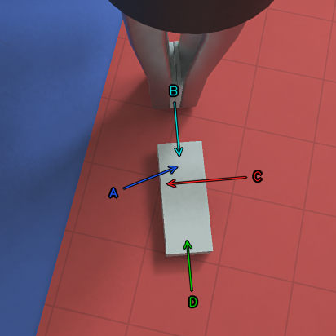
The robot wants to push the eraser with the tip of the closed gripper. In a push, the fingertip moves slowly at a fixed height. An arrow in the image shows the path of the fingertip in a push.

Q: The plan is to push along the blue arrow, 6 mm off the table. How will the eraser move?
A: It slides, and turns clockwise by about 30° (seen from above).
